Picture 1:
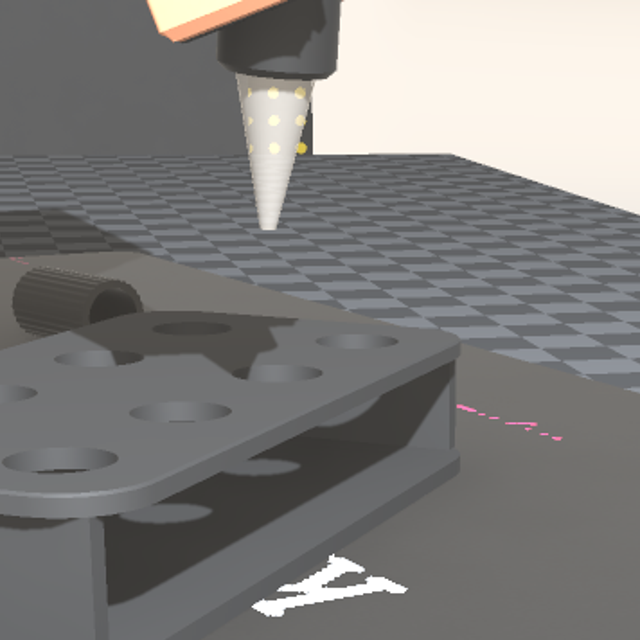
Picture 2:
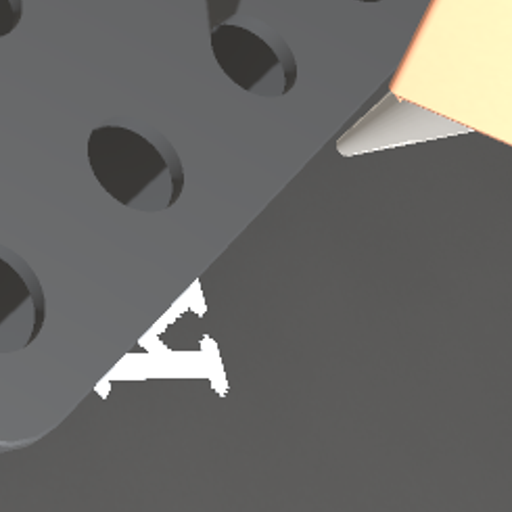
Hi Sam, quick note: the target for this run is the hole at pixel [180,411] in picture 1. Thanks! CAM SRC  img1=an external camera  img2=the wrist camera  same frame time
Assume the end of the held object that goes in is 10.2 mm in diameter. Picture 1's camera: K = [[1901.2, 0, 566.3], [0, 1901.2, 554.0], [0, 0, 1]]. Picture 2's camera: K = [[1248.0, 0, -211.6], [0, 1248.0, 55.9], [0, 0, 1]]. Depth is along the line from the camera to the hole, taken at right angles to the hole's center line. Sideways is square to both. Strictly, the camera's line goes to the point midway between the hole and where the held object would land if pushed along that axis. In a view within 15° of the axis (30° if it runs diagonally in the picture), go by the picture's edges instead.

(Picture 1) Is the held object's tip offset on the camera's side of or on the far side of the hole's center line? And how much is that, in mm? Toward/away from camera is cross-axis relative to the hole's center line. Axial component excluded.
Camera's side, 5.4 mm
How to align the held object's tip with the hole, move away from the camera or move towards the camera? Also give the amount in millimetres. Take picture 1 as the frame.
Away, 5.4 mm
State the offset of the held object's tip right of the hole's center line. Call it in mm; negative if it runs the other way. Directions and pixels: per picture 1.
12.1
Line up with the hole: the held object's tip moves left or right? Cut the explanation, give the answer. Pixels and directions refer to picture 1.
Left
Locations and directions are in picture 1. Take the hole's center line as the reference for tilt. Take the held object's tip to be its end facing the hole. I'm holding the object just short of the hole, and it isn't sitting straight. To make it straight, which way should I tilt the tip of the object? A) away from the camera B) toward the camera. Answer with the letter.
B
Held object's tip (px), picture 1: (267, 228)
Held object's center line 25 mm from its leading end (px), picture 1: (278, 31)
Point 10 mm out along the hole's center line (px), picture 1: (177, 338)
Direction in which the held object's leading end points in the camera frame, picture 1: [-0.11, 0.93, 0.35]
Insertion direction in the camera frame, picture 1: [-0.02, 0.96, 0.28]
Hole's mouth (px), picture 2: (136, 162)
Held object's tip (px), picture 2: (344, 147)
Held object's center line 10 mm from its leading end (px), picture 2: (412, 113)
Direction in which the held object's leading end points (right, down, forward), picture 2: [-0.32, 0.41, 0.85]
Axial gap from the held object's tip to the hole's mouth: 25.3 mm
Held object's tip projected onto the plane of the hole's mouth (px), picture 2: (214, 238)
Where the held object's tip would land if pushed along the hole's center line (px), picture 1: (272, 418)
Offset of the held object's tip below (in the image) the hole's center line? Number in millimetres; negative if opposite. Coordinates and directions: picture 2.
13.1
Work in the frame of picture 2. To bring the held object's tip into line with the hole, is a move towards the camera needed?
Yes
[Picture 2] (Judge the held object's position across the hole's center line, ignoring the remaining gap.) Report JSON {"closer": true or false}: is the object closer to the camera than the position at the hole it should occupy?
{"closer": false}
